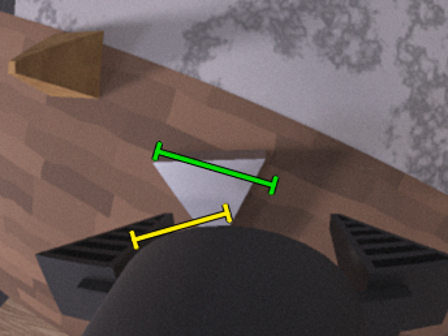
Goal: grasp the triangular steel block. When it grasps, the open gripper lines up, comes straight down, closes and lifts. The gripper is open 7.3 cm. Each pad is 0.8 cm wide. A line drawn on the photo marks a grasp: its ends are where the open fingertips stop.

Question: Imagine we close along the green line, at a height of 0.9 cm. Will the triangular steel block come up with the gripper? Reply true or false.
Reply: true
